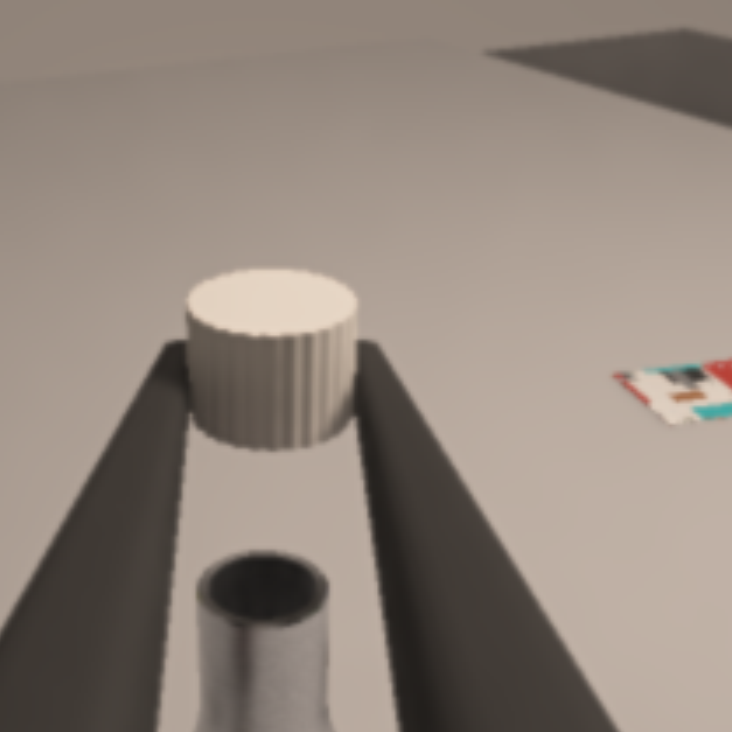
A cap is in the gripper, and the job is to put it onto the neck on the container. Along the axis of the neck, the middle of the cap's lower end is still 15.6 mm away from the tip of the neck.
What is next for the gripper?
Move the cap 1.3 mm left and 19.4 mm closer to the camera. Then guide it straight on.
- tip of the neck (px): (262, 586)
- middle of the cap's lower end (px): (271, 410)
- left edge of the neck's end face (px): (195, 586)
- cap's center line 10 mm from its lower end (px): (271, 345)
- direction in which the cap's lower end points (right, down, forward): [0.00, 0.90, 0.44]
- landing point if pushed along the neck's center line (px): (271, 506)
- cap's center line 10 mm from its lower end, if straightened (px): (270, 345)
